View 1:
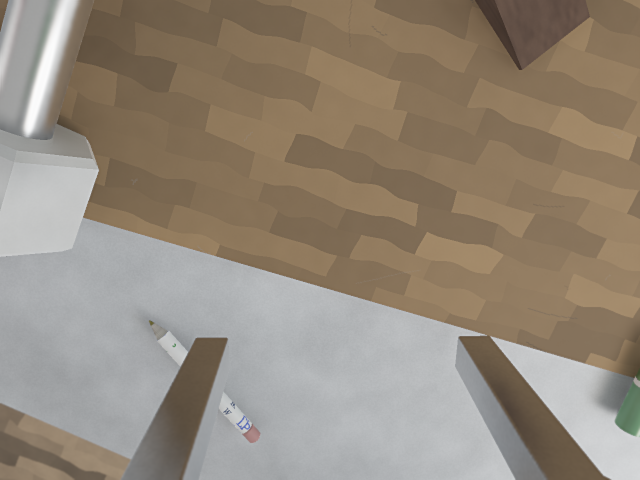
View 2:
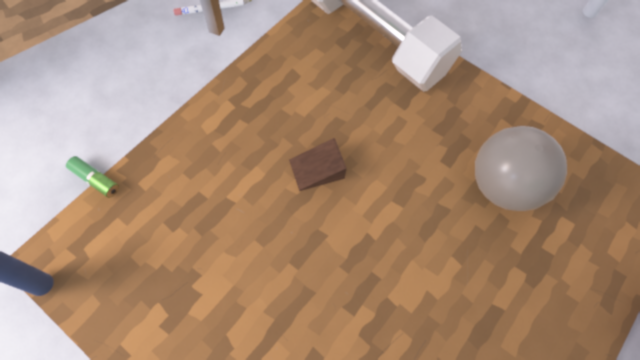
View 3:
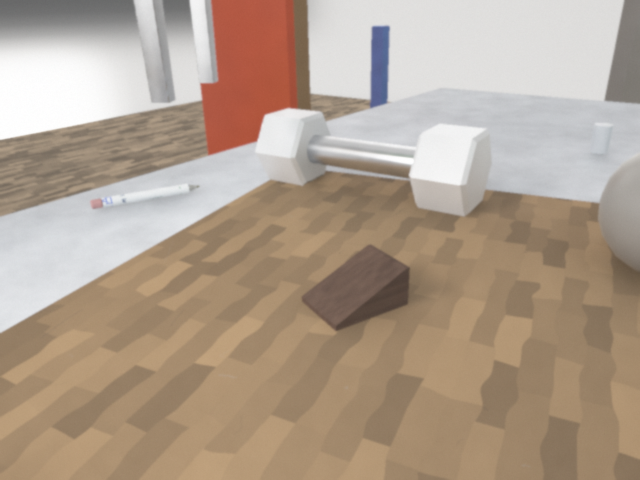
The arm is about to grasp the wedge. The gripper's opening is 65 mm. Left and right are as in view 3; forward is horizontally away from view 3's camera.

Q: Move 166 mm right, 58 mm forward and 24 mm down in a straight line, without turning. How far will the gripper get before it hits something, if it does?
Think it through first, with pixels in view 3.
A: Path of the gripper's tip: (188, 90) to (439, 106)
Height above the table: 95 mm to 71 mm
Nothing is in the way.
Answer: All the way
